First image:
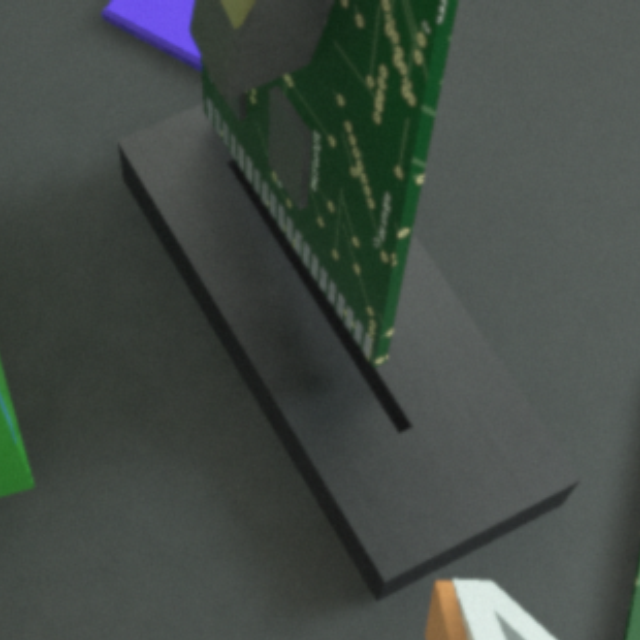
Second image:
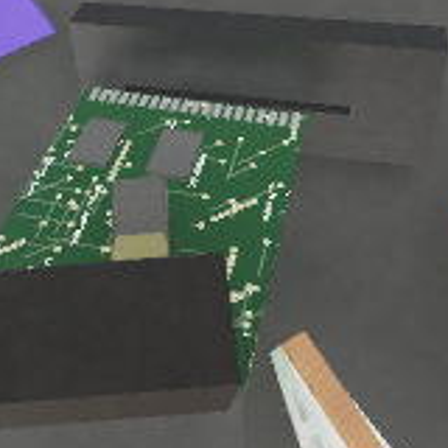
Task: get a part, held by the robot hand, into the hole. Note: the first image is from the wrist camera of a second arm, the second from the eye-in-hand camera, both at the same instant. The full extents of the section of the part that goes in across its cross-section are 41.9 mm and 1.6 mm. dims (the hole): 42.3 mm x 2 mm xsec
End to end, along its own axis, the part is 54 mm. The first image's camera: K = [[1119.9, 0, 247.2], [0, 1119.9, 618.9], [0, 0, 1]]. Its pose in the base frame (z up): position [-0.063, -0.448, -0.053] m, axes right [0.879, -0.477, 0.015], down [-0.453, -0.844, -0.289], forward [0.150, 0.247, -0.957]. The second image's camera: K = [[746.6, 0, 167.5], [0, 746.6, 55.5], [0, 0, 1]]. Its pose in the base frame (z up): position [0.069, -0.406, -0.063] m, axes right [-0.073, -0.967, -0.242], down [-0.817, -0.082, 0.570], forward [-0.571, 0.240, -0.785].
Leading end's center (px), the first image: [290, 232]
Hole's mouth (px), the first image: [316, 289]
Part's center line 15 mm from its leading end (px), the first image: [294, 141]
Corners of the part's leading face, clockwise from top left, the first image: [204, 114], [215, 110], [385, 361], [373, 367]
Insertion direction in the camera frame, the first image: [-0.02, 0.29, 0.96]
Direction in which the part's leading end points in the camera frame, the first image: [0.01, 0.33, 0.94]
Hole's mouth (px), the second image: [233, 99]
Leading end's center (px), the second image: [193, 103]
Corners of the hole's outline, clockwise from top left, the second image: [124, 85], [350, 106], [349, 115], [125, 93]
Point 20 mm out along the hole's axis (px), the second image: [212, 174]
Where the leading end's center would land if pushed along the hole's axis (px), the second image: [196, 95]
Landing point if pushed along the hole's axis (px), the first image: [289, 244]
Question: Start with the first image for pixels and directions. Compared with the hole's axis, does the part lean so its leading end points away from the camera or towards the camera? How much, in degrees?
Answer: 2° towards
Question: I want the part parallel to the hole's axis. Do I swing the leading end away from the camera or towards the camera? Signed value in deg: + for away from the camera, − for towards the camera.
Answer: 2
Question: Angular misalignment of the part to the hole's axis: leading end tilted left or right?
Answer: Right
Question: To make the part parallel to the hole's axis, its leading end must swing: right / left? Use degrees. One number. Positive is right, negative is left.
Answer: -2
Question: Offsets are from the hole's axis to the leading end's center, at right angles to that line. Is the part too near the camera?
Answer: No
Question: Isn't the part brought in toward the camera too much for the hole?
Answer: No
